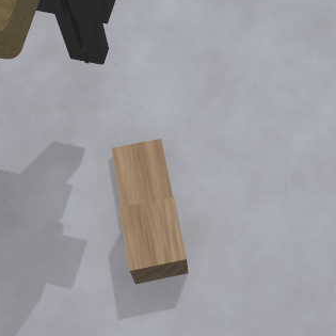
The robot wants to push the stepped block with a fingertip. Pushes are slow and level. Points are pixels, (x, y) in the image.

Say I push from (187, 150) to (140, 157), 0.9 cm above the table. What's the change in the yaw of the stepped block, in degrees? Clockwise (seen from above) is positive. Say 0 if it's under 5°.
-24
